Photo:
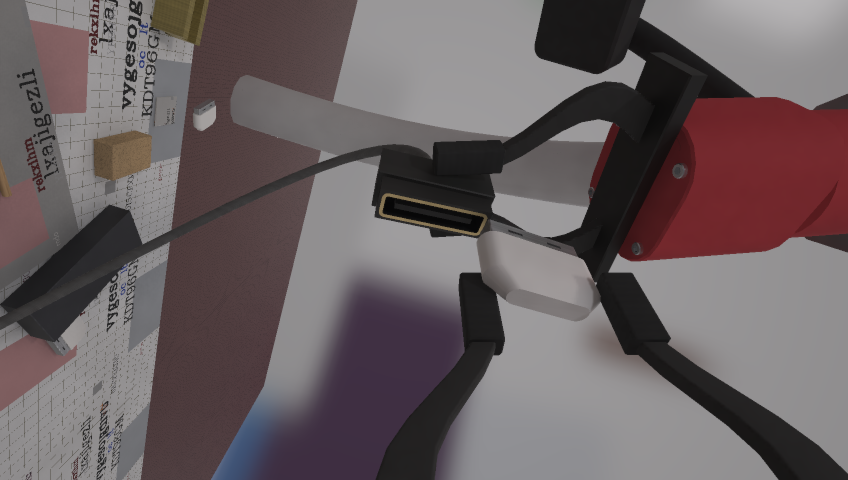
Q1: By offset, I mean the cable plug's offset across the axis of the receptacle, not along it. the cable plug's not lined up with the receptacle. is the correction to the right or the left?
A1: to the left
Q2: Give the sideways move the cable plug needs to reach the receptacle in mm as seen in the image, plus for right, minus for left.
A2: -28.2 mm
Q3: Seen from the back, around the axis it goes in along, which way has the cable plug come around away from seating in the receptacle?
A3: Clockwise
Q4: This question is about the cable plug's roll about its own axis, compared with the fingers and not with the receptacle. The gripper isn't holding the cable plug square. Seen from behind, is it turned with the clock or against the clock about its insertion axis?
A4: It's turned with the clock.
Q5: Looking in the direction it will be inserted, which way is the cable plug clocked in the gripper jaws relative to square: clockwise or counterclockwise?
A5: Clockwise
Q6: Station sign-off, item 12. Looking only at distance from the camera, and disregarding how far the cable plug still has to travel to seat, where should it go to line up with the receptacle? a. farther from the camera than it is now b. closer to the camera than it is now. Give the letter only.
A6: b
